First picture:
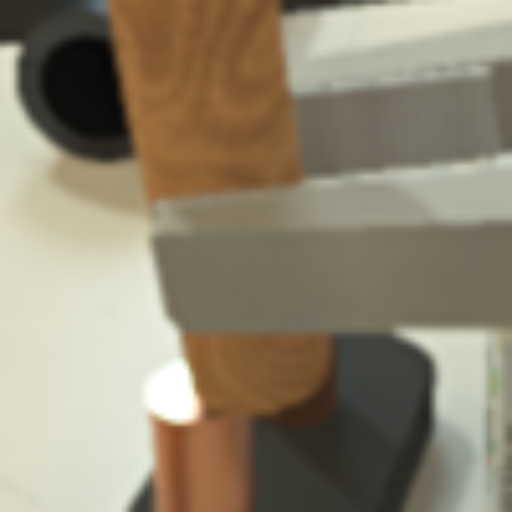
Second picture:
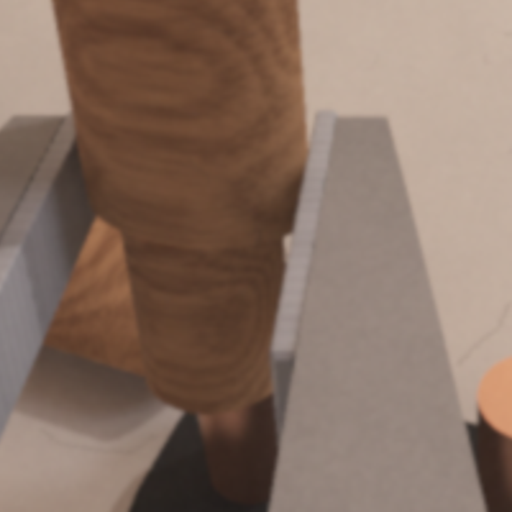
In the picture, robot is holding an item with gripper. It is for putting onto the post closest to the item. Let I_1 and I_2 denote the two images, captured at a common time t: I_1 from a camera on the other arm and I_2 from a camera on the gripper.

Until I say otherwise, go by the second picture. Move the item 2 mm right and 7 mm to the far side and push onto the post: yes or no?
No. Swing the item's rear end 2.0° left and 5.7° to the near side, pivoting on its bottom. Then make that move, and guide it straight on.
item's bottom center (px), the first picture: (258,375)
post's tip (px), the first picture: (199,390)
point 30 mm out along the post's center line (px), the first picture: (185,165)
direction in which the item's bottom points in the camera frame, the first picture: [0.10, 0.88, 0.46]
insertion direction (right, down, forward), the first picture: [-0.01, 0.89, 0.46]
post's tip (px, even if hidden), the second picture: (234,328)
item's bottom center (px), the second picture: (220,362)
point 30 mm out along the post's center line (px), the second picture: (202,135)
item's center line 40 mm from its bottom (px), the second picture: (181,59)
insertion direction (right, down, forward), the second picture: [-0.01, 0.80, 0.59]
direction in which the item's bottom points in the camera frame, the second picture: [-0.02, 0.86, 0.51]
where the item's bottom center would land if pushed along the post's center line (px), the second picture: (222,374)
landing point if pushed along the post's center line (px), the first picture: (259,390)
